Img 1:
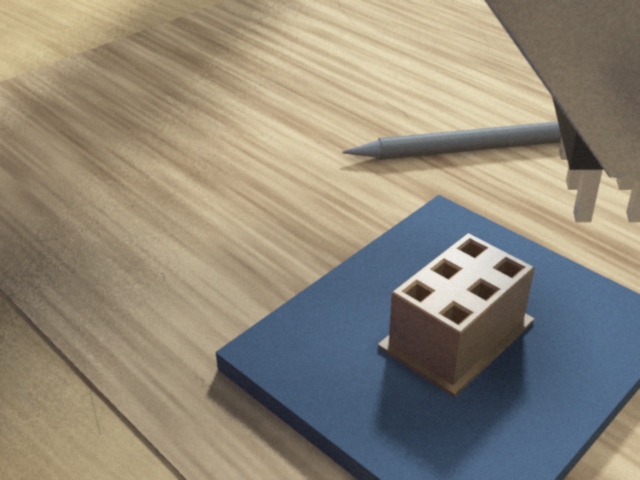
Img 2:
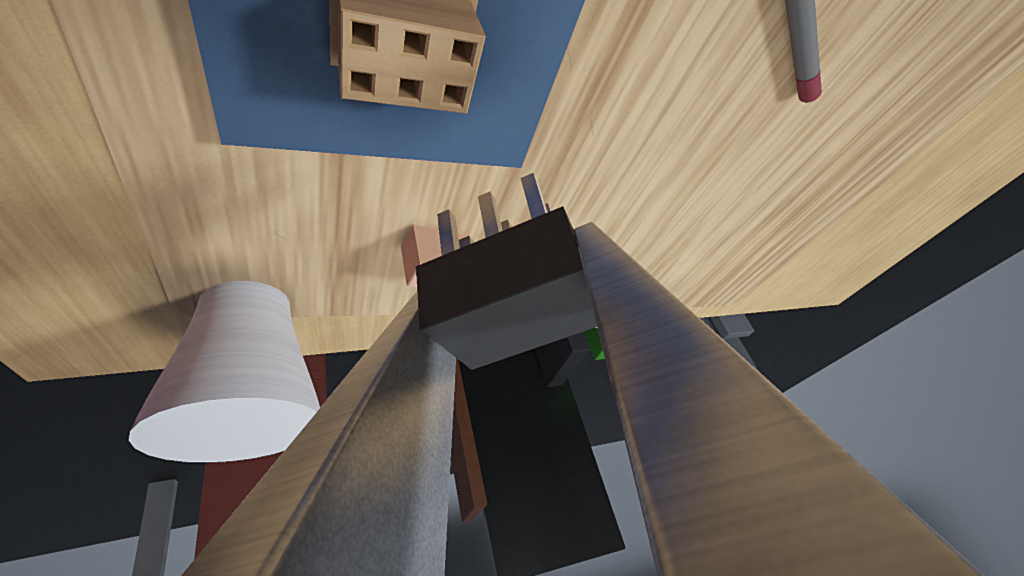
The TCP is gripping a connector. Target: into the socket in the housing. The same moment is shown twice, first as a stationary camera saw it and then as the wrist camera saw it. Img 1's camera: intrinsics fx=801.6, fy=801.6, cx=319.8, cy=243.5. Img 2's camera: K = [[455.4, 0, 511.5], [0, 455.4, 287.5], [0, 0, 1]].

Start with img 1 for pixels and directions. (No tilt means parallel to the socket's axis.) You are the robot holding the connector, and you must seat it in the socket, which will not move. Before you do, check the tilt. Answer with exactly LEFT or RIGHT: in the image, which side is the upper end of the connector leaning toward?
LEFT
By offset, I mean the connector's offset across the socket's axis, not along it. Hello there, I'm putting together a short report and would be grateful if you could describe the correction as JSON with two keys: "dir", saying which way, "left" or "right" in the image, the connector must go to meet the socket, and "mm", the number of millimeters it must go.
{"dir": "left", "mm": 28.1}
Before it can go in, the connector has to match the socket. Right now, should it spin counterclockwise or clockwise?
clockwise
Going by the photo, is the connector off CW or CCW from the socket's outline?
It's off 39° CCW.
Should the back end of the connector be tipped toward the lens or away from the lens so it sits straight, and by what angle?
Away from the lens, 4°
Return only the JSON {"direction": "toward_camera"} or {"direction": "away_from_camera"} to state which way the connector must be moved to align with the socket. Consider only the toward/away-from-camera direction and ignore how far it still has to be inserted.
{"direction": "toward_camera"}
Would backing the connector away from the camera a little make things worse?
Yes
